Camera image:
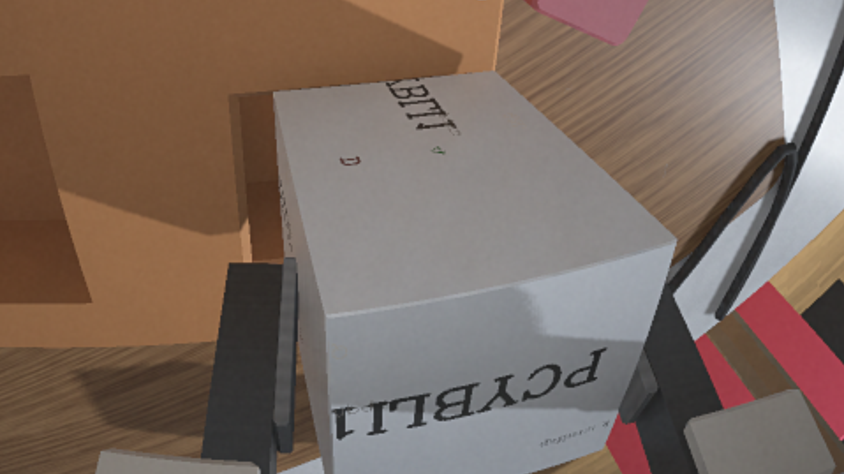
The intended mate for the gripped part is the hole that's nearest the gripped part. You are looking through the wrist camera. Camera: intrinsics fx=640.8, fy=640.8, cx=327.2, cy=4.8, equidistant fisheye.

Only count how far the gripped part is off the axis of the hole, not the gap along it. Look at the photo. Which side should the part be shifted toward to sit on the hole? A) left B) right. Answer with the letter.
A
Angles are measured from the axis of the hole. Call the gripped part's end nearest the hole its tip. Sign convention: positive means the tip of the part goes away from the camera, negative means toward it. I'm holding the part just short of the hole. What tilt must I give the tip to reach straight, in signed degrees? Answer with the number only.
-7
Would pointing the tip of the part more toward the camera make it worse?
No
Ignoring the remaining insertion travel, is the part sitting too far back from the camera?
No.
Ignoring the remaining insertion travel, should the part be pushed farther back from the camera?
Yes.
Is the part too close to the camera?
Yes.
